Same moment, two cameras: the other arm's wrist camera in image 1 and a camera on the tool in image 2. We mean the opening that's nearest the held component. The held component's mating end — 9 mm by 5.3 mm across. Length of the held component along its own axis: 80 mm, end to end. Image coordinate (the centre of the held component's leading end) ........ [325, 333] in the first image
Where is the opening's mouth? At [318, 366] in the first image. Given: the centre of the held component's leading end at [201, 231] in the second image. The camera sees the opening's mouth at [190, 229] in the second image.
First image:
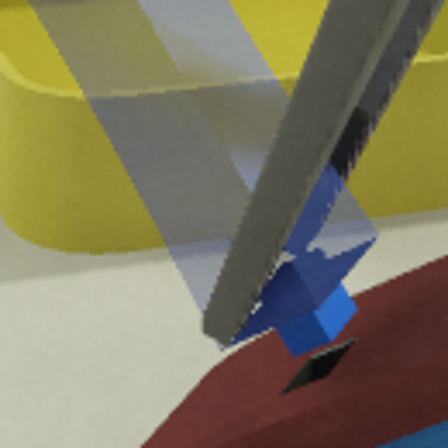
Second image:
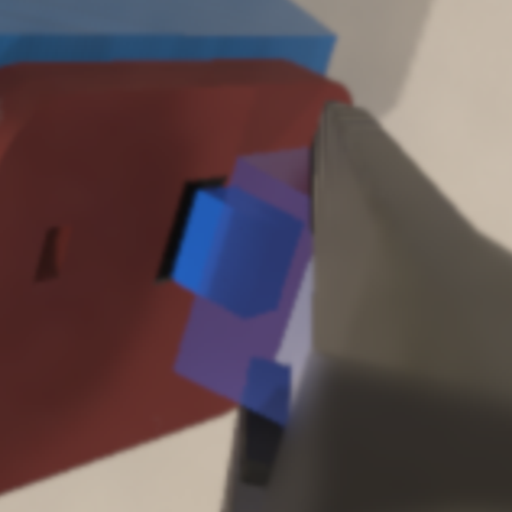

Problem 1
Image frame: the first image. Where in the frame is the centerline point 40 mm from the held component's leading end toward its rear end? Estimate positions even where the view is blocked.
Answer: [148, 30]
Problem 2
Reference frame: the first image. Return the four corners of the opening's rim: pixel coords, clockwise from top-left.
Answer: [312, 356], [356, 337], [326, 376], [280, 394]
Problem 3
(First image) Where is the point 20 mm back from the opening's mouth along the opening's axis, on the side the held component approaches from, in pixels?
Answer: [231, 219]
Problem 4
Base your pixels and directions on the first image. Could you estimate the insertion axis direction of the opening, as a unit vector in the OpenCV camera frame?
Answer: [0.51, 0.85, 0.14]
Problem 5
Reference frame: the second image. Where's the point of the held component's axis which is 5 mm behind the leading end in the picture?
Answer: [243, 254]
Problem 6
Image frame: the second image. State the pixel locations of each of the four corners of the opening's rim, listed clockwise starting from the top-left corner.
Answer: [185, 183], [225, 178], [195, 273], [155, 282]
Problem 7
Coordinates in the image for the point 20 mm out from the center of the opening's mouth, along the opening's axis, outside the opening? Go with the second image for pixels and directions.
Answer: [360, 319]
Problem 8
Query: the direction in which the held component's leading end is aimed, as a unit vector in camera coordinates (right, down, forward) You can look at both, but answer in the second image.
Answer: [-0.79, -0.43, 0.43]
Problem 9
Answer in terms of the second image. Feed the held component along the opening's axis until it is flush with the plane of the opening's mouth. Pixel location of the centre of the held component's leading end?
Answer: [170, 214]
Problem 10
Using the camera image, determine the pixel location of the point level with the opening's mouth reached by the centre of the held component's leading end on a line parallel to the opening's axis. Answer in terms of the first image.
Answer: [342, 361]
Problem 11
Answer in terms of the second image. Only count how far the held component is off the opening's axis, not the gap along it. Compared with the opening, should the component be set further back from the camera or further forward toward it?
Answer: Further back
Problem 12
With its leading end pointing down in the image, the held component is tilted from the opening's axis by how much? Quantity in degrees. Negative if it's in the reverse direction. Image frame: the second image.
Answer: 0
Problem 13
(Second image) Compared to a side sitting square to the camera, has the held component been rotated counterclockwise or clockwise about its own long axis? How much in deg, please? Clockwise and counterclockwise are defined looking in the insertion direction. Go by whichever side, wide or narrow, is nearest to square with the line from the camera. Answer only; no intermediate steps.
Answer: Counterclockwise, 22°
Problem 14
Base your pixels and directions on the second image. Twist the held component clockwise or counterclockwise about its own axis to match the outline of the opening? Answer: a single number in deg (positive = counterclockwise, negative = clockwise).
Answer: -1
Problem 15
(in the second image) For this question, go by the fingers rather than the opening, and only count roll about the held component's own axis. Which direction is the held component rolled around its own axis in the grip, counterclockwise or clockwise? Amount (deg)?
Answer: Clockwise, 4°
